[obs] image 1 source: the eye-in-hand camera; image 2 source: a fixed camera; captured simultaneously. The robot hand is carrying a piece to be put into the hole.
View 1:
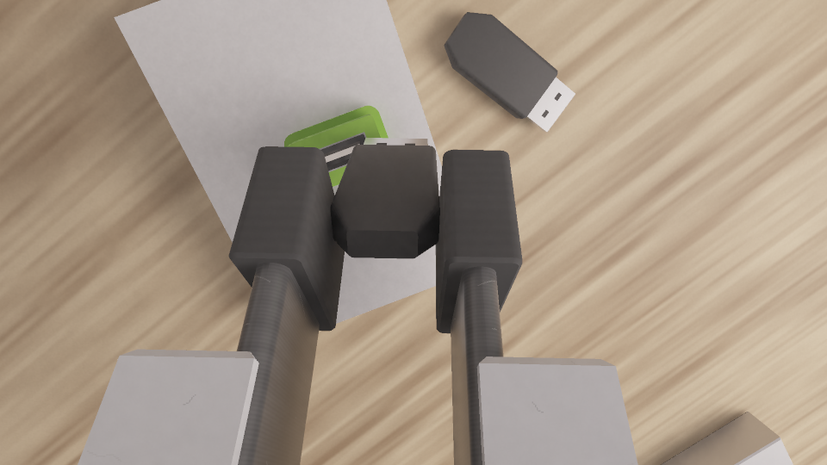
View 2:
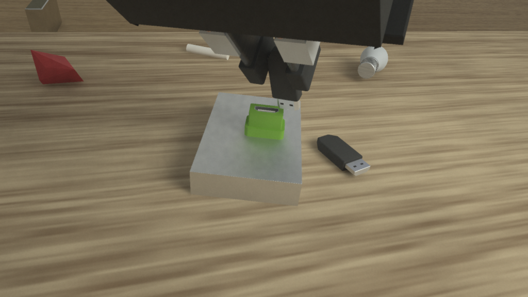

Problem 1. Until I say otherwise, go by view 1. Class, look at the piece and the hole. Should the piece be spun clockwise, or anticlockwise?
anticlockwise
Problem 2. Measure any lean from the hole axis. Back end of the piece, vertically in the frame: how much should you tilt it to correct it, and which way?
14°, up
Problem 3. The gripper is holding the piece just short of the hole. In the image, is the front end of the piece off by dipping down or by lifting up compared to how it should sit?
up
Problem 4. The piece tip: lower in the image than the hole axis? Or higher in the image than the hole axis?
Higher
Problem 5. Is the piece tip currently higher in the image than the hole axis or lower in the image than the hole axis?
Higher
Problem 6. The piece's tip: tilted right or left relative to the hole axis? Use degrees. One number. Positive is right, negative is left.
8
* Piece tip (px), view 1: (396, 147)
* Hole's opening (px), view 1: (338, 155)
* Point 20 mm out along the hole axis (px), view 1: (333, 167)
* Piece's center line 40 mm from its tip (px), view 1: (383, 240)
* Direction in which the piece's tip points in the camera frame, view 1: [0.02, -0.52, 0.86]
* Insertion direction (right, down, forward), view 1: [-0.12, -0.29, 0.95]
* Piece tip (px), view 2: (288, 107)
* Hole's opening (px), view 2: (266, 109)
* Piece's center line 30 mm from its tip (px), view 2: (283, 66)
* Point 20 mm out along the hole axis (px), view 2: (269, 80)
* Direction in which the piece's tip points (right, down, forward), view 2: [0.14, 0.68, 0.72]
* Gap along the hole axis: 4.7 mm
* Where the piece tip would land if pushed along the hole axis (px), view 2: (287, 113)
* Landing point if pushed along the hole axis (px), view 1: (395, 145)
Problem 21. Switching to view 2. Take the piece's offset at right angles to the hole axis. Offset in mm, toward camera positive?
2.2 mm
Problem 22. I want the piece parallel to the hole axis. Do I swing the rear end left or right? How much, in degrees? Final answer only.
Right, 12°
